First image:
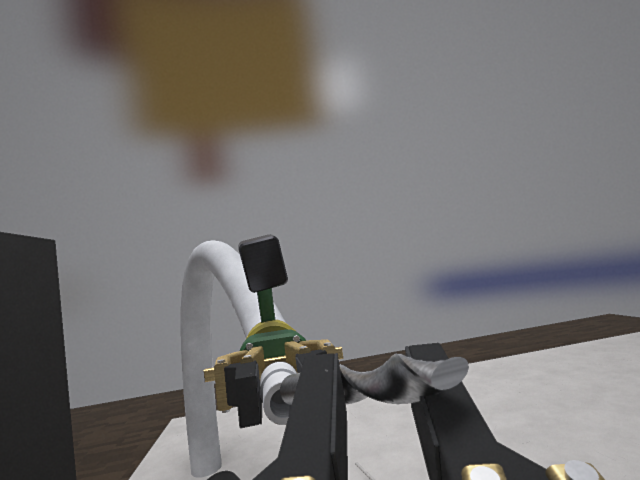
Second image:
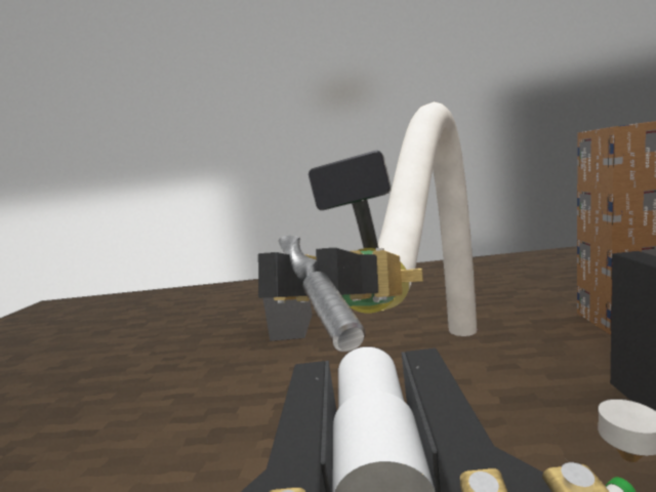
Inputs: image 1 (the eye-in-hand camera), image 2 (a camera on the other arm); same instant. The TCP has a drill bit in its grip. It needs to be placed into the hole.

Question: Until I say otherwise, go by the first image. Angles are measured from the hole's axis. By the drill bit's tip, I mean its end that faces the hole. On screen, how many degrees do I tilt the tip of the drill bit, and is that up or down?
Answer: 13.1°, up
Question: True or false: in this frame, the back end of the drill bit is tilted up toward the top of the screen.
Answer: True
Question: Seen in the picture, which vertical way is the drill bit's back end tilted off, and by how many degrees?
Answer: Up, 13.1°
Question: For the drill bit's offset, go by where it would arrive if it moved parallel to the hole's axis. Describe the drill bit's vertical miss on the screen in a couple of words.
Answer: Too far up
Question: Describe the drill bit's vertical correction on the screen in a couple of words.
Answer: Move it down
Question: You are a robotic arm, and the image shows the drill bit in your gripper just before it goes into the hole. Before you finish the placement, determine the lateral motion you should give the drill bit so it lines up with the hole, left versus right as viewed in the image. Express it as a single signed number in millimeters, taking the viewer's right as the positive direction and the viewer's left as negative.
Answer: -3 mm
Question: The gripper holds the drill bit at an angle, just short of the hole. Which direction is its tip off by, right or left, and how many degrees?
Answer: Left, 16.7 degrees
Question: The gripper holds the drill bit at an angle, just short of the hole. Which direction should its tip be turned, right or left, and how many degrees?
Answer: Right, 16.7 degrees
